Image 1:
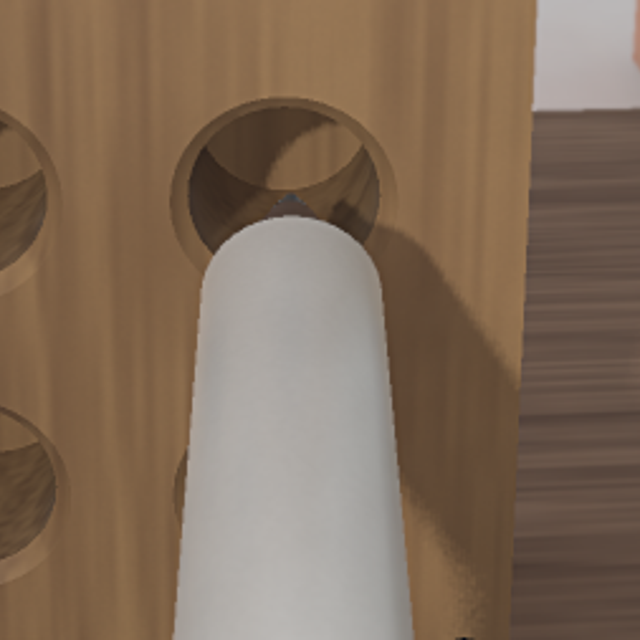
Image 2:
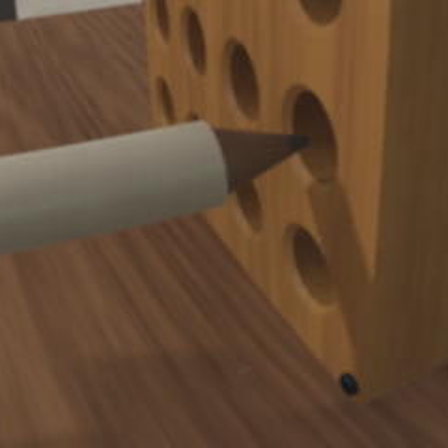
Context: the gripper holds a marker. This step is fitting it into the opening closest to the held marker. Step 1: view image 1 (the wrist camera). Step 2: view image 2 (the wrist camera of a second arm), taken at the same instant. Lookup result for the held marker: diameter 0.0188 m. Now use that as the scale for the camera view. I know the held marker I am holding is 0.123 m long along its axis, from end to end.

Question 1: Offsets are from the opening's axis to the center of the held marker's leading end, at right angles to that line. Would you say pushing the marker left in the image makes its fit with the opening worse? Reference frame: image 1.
No

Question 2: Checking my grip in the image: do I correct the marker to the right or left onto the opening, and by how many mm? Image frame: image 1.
Left, 1 mm
